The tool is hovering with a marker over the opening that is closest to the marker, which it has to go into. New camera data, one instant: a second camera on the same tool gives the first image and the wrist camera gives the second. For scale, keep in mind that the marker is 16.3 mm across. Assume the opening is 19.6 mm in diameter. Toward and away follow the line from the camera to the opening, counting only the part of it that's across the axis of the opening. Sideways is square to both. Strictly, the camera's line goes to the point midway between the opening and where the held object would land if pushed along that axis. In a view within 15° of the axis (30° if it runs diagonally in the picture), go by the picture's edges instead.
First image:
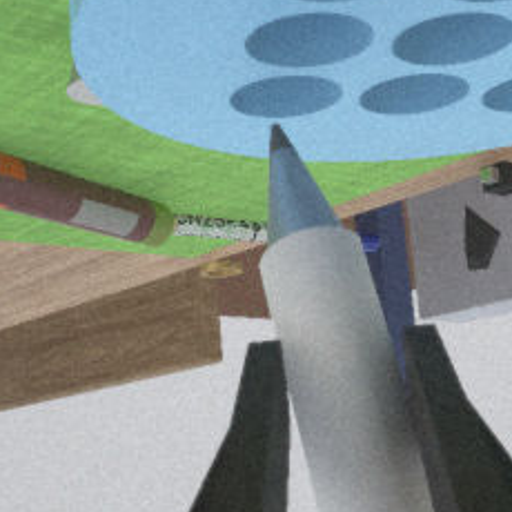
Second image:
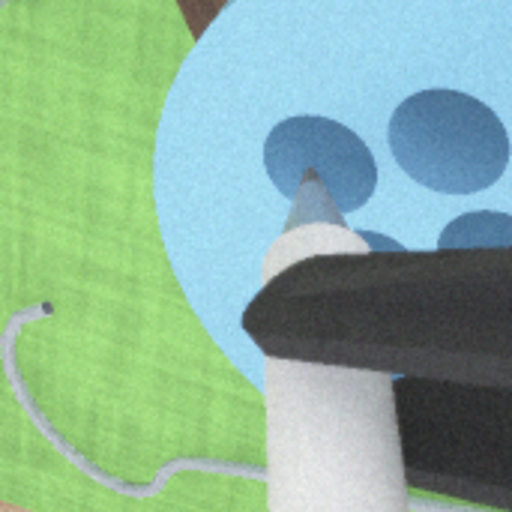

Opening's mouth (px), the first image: (286, 97)
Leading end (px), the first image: (275, 126)
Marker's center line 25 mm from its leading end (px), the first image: (308, 248)
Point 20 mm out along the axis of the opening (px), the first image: (296, 210)
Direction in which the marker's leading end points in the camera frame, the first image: [-0.24, -0.83, 0.51]
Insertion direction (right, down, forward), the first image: [-0.10, -0.98, 0.20]
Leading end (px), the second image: (310, 170)
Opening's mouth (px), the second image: (319, 166)
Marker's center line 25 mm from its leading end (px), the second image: (318, 263)
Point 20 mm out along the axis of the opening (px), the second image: (278, 239)
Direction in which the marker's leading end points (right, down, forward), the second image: [-0.07, -0.60, 0.79]
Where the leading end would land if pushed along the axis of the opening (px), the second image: (321, 151)
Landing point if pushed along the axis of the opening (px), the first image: (272, 94)

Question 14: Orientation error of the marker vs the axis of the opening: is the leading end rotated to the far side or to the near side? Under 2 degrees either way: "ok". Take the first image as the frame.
Far side

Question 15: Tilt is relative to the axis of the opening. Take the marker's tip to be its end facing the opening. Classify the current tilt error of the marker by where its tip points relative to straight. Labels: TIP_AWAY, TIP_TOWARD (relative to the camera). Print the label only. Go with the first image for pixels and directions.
TIP_AWAY

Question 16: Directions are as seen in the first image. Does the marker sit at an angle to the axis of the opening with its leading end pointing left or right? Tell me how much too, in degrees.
8 degrees left

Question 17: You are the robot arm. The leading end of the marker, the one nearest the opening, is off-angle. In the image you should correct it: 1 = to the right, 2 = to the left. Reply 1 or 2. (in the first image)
1

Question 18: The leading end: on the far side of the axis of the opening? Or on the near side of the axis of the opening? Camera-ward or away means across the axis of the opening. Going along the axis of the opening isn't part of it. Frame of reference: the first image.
Near side

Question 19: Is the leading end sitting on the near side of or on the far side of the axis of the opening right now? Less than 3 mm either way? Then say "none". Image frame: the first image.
none

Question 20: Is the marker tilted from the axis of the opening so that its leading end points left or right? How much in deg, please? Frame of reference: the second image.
17 degrees left

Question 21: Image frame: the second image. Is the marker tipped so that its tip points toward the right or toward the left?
Its tip points toward the left.
